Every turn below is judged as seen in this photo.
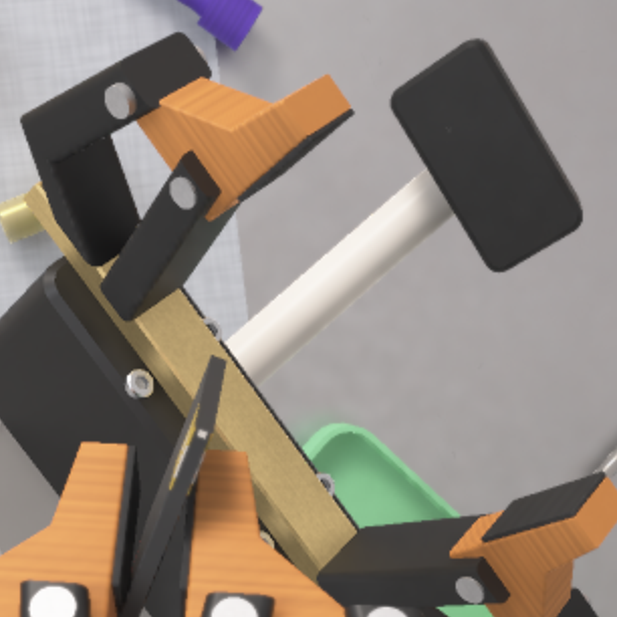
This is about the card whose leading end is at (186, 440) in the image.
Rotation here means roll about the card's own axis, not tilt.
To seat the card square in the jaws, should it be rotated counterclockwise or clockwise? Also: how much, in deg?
Counterclockwise, 18.3°
